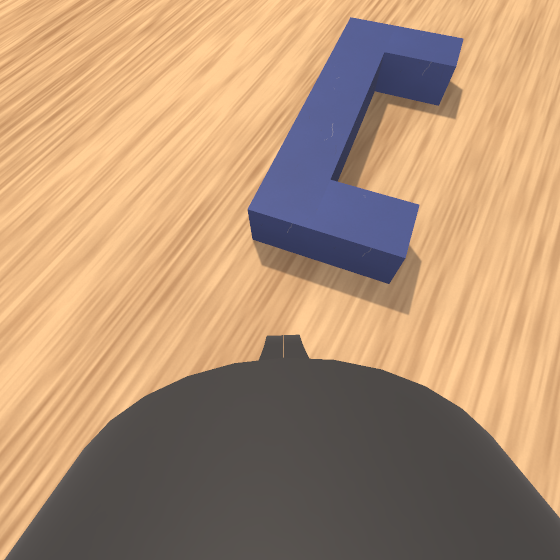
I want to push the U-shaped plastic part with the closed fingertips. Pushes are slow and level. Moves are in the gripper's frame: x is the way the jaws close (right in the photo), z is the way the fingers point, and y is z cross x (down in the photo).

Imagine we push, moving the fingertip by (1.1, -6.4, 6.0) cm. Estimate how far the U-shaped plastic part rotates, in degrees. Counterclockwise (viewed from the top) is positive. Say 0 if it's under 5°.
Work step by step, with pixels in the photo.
The push goes from (283, 339) to (299, 172).
In the photo, it goes mostly up.
The center of mass is at (351, 126). Projected to the push's height, it's at (352, 121).
The push's line passes left of the center of mass.
Pushing up, left of the center of mass, turns it clockwise.
Answer: -6

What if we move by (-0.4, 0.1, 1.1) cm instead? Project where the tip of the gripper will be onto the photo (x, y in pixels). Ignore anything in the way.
(274, 328)
